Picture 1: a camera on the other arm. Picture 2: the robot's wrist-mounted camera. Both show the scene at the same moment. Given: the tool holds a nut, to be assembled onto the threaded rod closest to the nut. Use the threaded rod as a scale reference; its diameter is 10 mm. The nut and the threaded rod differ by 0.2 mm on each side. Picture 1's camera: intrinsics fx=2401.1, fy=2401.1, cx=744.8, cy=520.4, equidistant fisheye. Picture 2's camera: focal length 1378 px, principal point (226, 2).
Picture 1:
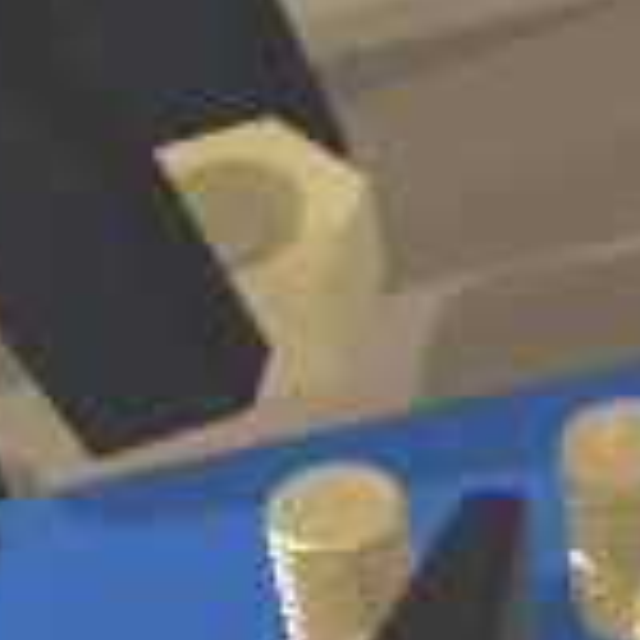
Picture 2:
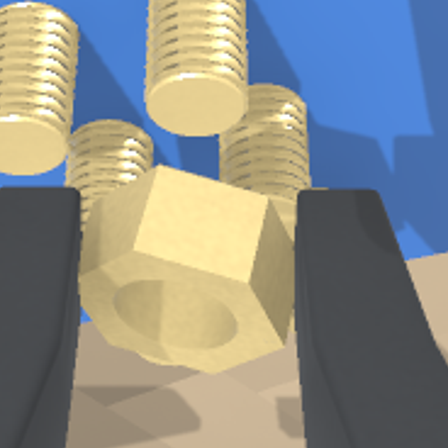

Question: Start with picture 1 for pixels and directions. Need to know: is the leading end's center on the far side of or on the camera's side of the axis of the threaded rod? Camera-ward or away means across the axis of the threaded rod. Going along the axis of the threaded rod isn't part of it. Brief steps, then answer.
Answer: Picture 1: leading end at (249, 309), threaded rod at (333, 504)
Picture 2: leading end at (198, 228), threaded rod at (196, 107)
Let g be the gap along the axis, d the offset away from picture 1's camera, and s the offset to the right in picture 1
s ≈ -3.2 mm
In picture 1 it looks 13.3 mm out along the axis: 0.79 g + 0.61 d + 0.01 s = 13.3
In picture 2 it looks 0.3 mm across the axis (right is positive): 0.95 d + 0.3 s = 0.3
Solving: g = 15.9 mm, d = 1.3 mm
Final answer: far side

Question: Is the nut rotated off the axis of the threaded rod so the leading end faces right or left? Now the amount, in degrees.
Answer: right, 3°

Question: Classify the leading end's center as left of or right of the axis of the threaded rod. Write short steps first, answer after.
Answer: Leading end at (249, 309), threaded rod at (333, 504)
Gap along the axis ≈ 15.8 mm
Pushed straight on, it lands at (285, 501)
Its miss has a component of 46.5 px left
Scale that way ≈ 14.55 px/mm
Offset = 46.5 / 14.55 = 3.2 mm
Final answer: left

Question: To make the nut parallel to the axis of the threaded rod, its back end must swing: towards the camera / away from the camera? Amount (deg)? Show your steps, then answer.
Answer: Leading end at (249, 309)
10 mm back along its center line: (219, 199)
If it were straight, that would be at (225, 177)
The difference has a component of 16.8 px towards the camera
At about 7.95 px/mm, that's 16.8 / 7.95 = 2.1 mm
Its back end leans asin(2.1 / 10) = 12° that way, so its leading end points away from the camera
Final answer: away, 12°

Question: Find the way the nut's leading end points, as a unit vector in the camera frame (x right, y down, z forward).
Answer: [0.04, 0.62, 0.78]

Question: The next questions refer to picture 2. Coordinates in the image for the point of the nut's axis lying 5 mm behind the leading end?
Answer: (185, 278)

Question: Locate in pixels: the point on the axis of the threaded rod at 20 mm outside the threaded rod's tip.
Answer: (194, 292)

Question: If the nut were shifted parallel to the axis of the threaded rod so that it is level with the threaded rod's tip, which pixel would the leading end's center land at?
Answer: (199, 84)

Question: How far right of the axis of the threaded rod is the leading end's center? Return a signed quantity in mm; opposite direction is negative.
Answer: 0.3
